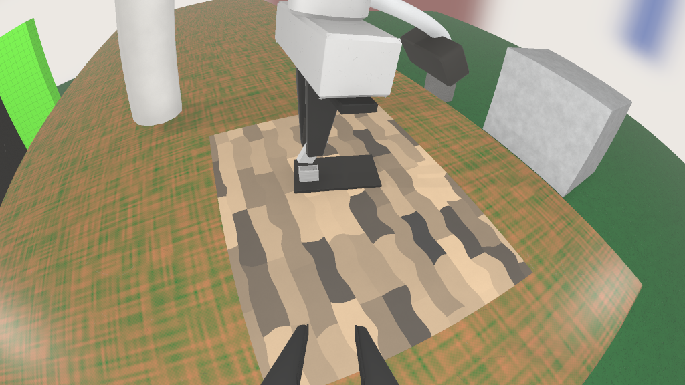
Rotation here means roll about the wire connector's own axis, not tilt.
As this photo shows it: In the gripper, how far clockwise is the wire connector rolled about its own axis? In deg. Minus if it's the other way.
-7.0
